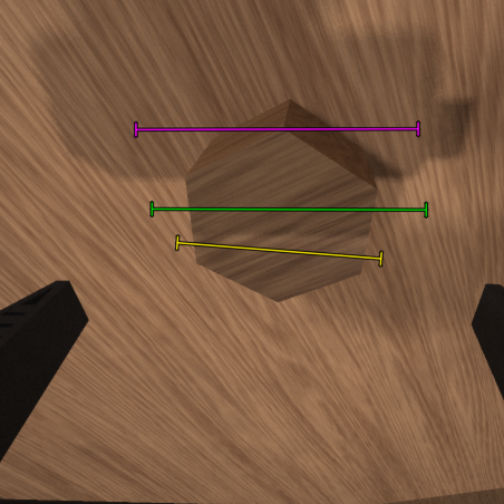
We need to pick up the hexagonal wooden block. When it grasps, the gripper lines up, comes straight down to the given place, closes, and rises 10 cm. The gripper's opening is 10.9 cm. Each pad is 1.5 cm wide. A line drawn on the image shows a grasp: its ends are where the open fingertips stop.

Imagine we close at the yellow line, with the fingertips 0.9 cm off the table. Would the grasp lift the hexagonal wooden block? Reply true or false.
false
